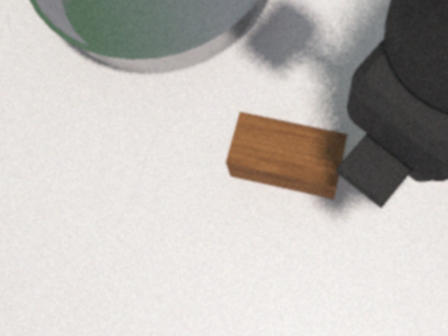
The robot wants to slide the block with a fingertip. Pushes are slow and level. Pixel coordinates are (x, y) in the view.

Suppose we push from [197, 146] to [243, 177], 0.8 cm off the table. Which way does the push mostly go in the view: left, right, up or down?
right

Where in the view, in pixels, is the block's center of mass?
[287, 156]

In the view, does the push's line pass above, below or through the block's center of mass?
Below it

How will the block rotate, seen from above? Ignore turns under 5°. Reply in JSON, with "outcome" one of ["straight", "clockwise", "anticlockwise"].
{"outcome": "anticlockwise"}
